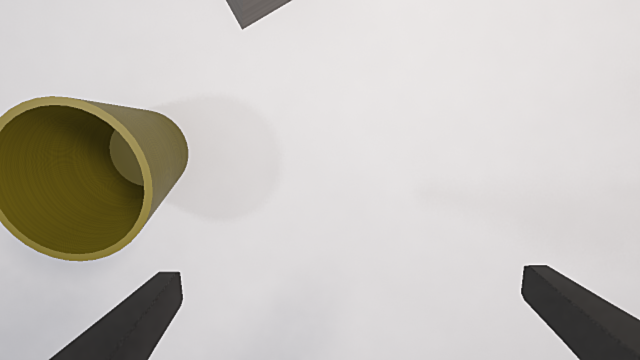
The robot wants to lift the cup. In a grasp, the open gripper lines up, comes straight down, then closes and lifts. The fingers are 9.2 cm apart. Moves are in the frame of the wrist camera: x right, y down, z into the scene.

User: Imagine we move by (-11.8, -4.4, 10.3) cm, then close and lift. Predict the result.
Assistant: It's held firmly, and lifts cleanly.

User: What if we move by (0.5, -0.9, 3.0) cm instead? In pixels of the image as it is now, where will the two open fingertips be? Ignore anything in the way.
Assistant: (226, 236) and (493, 231)

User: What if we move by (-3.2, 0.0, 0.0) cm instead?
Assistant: (63, 285) and (403, 279)

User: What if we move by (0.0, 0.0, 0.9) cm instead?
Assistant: (192, 277) and (506, 271)

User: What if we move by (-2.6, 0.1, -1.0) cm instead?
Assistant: (62, 300) and (438, 294)

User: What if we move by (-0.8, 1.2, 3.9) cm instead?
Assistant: (196, 290) and (445, 285)

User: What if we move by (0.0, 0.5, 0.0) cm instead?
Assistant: (181, 302) and (522, 296)

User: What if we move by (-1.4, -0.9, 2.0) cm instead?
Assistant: (160, 241) and (447, 236)
